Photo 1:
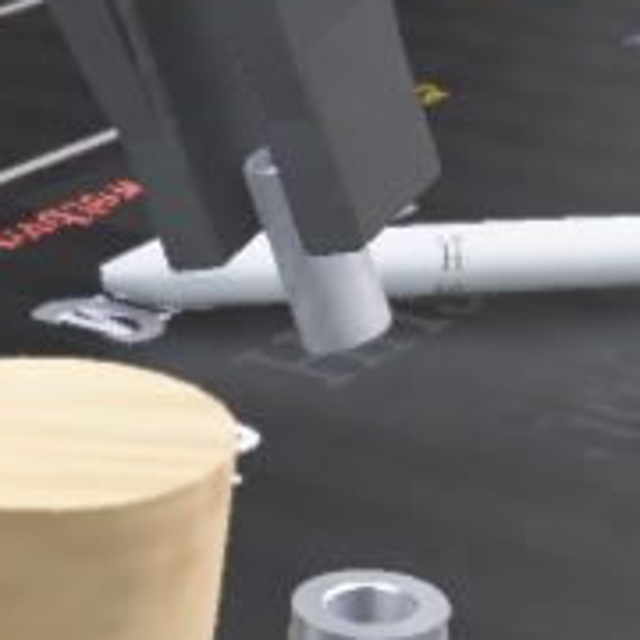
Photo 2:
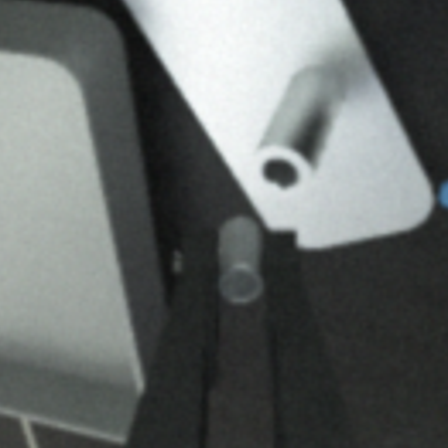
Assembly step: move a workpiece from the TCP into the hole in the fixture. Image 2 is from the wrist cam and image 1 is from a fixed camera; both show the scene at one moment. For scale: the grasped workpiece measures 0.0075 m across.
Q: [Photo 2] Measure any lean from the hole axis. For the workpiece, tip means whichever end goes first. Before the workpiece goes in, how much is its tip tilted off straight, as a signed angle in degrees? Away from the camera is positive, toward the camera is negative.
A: +16.5°

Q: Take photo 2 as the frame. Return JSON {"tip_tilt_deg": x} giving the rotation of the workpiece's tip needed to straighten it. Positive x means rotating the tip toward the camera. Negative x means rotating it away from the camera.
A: {"tip_tilt_deg": 16.5}

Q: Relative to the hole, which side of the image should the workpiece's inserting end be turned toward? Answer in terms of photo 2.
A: Right

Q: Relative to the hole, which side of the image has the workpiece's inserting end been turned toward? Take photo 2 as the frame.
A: Left

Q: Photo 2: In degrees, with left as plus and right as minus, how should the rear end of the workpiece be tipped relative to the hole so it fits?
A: +12.9°

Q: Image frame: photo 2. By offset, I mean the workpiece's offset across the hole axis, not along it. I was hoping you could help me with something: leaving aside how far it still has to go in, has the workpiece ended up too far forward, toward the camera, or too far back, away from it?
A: forward
